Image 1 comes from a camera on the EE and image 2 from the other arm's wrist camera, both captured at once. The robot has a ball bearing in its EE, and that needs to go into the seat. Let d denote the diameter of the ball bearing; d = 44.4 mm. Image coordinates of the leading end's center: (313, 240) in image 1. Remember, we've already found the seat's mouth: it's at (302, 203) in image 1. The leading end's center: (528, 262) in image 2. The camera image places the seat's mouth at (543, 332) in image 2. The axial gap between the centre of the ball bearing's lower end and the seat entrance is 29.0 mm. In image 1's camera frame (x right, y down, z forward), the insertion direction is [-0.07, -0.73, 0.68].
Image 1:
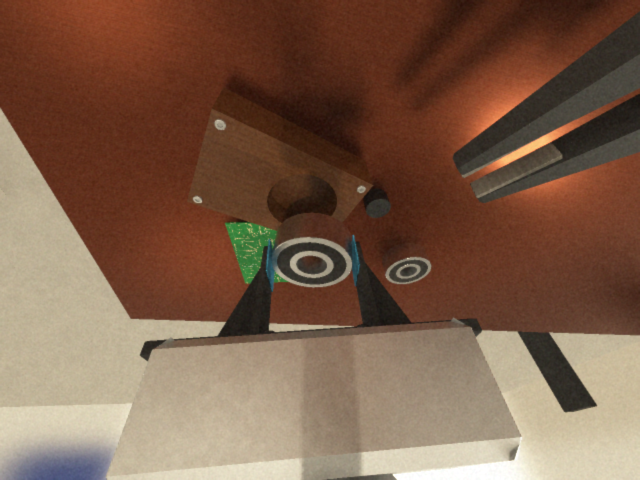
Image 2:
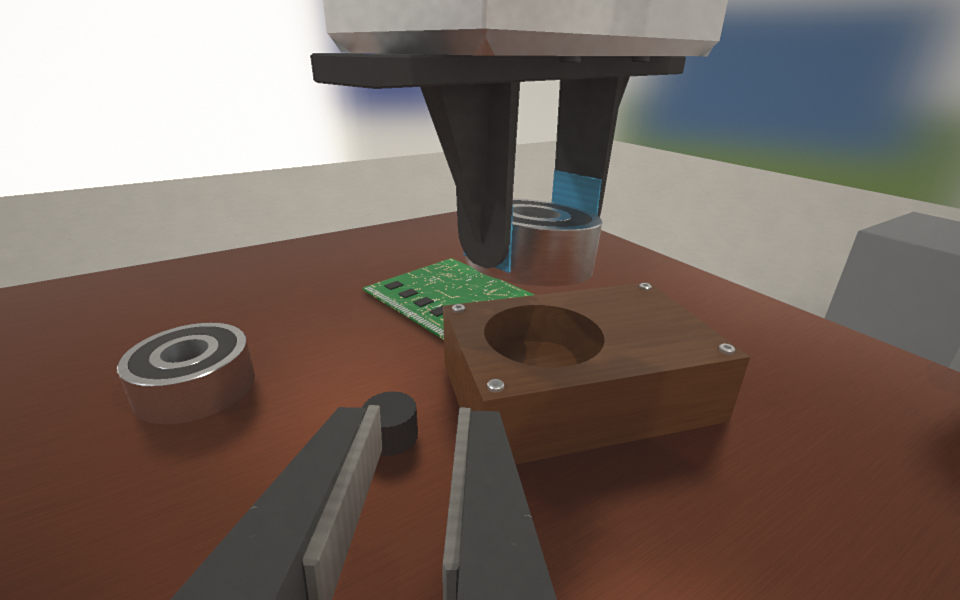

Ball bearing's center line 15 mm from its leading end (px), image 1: (312, 260)
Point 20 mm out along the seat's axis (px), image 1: (303, 225)
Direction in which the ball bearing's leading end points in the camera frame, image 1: [0.04, -0.73, 0.69]
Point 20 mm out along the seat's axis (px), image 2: (547, 285)
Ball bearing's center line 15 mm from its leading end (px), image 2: (534, 220)
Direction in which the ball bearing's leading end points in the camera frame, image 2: [-0.09, 0.92, 0.39]
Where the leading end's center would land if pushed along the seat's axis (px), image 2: (524, 334)
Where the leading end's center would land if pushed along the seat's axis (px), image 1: (312, 208)

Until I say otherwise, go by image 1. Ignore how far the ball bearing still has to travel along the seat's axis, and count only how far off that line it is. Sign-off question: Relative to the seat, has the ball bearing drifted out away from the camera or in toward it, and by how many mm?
Out away from the camera, 4.3 mm

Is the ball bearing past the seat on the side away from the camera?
Yes

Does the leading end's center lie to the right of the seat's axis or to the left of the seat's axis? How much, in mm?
Right, 6.1 mm

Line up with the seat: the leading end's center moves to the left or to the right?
Left

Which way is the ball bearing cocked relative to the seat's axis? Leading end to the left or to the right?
Right

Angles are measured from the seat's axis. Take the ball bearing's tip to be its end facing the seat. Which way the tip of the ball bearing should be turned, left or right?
It should be turned to the left.

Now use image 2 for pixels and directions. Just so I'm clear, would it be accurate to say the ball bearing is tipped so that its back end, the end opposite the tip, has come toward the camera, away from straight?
No

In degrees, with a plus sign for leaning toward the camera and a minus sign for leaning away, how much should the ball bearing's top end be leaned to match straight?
+5°

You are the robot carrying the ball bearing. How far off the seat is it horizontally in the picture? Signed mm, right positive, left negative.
-7.2 mm

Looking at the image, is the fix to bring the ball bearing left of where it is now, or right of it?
The fix is to bring it right.
